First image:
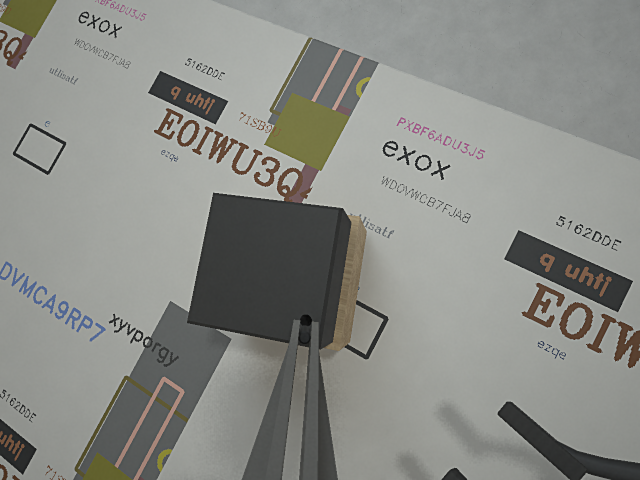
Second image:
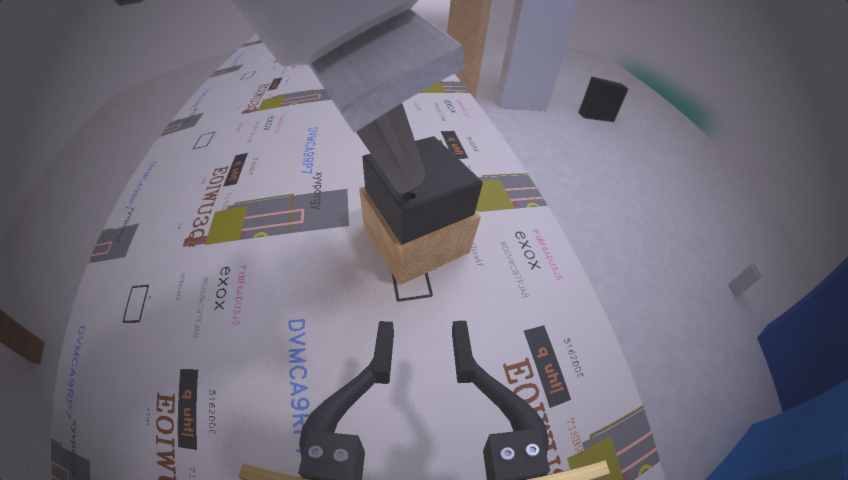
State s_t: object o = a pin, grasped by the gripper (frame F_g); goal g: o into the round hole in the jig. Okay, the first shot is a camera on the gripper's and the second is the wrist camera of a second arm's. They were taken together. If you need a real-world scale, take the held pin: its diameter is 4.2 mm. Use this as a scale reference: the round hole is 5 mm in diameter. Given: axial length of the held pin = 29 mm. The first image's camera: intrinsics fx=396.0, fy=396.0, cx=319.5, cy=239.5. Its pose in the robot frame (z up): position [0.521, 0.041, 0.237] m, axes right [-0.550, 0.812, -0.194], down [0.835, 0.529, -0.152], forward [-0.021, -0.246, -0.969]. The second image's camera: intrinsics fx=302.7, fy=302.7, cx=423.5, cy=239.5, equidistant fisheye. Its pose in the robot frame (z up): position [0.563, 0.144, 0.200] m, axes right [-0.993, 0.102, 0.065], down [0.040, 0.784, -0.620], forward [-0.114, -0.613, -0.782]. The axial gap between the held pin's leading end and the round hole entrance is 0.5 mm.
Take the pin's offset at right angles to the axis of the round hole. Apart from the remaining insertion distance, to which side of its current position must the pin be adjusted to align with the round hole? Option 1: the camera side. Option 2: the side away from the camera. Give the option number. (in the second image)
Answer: 2
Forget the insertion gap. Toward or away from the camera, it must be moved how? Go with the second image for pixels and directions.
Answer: Away from the camera
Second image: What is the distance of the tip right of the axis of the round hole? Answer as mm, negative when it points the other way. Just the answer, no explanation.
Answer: -3.2
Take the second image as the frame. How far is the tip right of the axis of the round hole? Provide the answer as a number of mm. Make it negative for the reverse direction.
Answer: -3.2
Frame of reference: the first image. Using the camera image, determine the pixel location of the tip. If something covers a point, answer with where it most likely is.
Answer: (304, 330)
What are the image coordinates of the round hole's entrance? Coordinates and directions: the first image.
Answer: (305, 320)
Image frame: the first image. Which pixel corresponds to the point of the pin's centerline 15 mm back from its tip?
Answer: (304, 333)
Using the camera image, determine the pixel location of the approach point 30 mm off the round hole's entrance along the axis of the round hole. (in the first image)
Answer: (285, 324)
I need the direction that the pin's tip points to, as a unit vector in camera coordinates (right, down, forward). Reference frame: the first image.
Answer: [-0.04, 0.15, 0.99]
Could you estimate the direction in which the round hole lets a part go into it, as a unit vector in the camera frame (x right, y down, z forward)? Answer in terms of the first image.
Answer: [0.19, 0.15, 0.97]
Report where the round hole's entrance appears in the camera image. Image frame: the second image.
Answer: (411, 195)
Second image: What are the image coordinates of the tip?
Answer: (406, 197)
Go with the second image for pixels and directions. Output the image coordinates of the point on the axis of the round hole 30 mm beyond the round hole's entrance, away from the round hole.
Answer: (414, 154)
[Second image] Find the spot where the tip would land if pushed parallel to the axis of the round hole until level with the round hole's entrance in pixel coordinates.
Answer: (406, 198)
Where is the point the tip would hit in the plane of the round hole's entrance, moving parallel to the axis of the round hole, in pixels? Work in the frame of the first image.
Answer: (305, 330)
